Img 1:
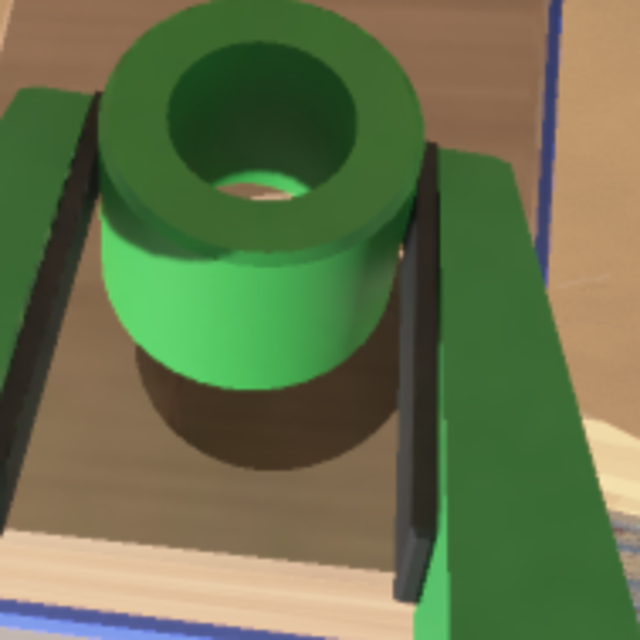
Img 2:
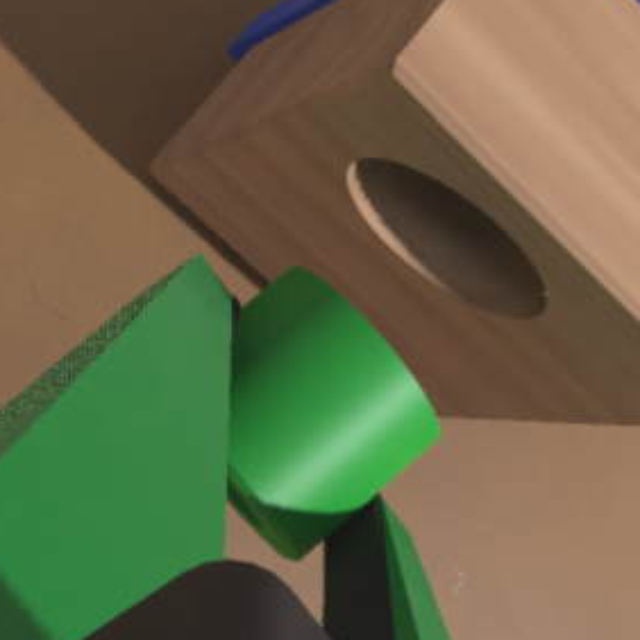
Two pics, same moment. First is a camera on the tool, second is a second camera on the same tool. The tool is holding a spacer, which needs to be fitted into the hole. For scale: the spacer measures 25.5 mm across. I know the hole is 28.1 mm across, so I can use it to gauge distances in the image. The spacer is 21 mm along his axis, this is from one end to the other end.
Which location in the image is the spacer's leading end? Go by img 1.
(248, 255)
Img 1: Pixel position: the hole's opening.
(278, 326)
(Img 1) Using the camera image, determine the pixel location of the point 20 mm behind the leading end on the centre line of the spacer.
(261, 126)
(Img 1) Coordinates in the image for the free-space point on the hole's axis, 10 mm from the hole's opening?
(263, 285)
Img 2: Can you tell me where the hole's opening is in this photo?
(445, 241)
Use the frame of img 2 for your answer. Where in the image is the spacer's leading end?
(363, 354)
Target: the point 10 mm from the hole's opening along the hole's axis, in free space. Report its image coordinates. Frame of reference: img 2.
(395, 306)
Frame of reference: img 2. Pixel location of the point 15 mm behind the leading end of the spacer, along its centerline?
(261, 440)
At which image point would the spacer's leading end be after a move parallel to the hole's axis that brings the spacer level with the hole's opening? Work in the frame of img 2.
(448, 243)
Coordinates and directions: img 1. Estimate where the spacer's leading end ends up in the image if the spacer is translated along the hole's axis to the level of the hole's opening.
(273, 326)
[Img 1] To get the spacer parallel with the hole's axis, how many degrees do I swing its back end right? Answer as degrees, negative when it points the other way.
-12
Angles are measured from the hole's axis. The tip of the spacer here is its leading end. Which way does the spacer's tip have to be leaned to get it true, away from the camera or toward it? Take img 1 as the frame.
Away
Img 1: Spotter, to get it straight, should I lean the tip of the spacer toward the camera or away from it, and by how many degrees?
Away from the camera, 2°
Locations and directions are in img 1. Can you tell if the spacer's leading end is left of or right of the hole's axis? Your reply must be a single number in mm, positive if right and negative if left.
-0.4
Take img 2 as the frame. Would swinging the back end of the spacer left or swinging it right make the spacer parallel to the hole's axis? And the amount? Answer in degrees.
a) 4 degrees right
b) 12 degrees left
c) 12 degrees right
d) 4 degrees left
c
